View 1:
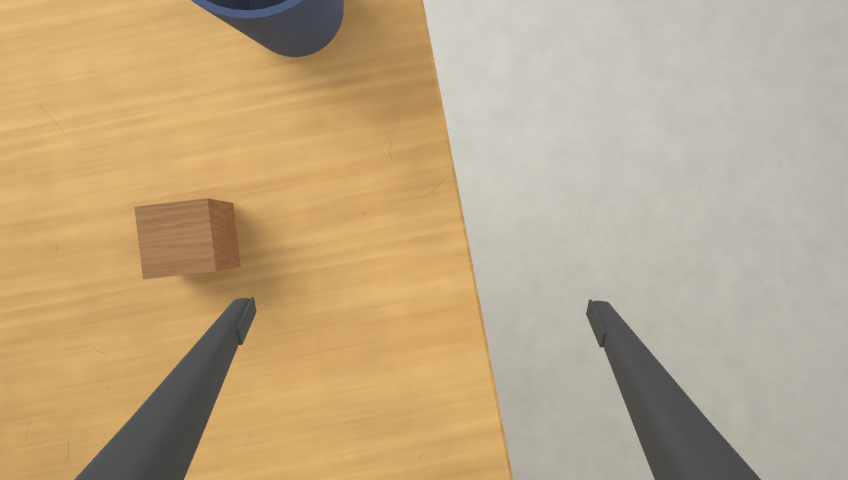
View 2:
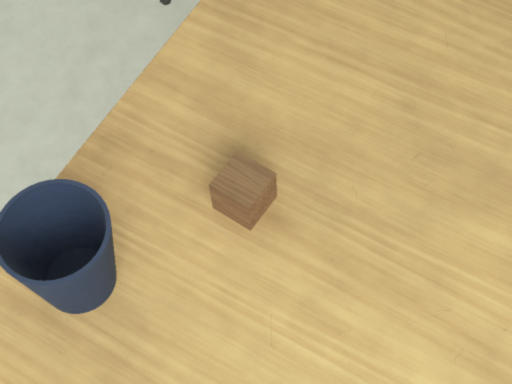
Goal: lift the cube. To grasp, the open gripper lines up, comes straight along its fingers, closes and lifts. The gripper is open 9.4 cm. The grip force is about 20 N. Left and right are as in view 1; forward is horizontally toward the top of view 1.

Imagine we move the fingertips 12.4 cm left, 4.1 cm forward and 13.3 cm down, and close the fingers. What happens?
It slips out as the fingers close.

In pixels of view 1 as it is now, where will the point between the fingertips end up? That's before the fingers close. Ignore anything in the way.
(187, 195)

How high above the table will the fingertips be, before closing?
3.5 cm
